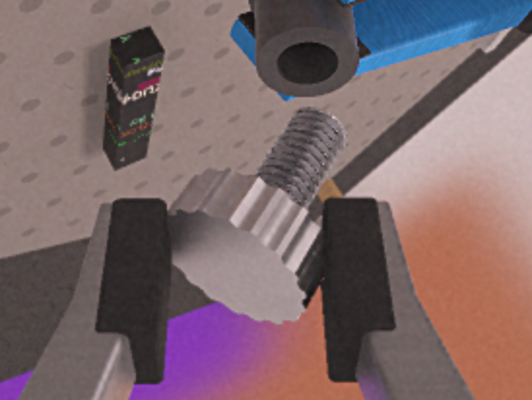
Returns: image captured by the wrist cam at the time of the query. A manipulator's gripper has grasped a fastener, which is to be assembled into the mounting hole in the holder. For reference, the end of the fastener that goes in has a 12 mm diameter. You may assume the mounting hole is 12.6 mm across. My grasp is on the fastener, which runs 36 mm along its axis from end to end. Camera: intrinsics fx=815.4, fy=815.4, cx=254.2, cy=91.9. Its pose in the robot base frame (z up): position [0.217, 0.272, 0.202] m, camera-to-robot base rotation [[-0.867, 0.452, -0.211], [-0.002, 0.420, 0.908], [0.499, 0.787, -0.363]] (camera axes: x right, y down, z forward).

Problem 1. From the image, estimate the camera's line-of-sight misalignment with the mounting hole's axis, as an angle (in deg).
47°
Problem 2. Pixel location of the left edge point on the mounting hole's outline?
[276, 66]
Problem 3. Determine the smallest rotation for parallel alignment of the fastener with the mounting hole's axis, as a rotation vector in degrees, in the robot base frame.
[-6, -28, -6]
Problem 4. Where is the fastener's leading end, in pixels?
[320, 128]
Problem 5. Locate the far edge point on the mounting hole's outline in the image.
[309, 84]
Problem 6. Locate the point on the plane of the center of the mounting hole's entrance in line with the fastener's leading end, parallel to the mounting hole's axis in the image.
[316, 79]
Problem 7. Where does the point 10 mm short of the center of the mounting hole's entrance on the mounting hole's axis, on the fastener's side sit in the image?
[310, 101]
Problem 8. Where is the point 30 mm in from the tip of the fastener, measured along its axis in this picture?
[246, 243]
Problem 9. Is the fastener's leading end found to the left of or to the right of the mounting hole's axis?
Right
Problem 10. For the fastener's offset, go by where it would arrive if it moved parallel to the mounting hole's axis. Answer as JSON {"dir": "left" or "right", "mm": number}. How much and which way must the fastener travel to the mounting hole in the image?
{"dir": "left", "mm": 1.7}
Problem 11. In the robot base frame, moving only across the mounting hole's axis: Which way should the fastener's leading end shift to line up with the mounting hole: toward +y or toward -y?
-y
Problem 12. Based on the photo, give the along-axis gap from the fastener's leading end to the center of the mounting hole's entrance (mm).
12.9 mm
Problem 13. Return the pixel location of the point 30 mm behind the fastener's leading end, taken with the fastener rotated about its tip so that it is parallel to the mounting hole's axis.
[332, 265]
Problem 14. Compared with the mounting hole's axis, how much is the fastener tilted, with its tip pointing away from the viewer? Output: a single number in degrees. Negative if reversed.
6
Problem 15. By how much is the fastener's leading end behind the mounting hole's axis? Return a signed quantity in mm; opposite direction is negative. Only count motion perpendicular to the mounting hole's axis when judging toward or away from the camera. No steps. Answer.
4.9
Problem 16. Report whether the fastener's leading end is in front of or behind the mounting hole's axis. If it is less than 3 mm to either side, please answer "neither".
Behind
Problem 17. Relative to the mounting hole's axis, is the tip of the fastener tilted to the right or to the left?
Right
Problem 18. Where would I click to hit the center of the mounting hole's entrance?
[307, 63]
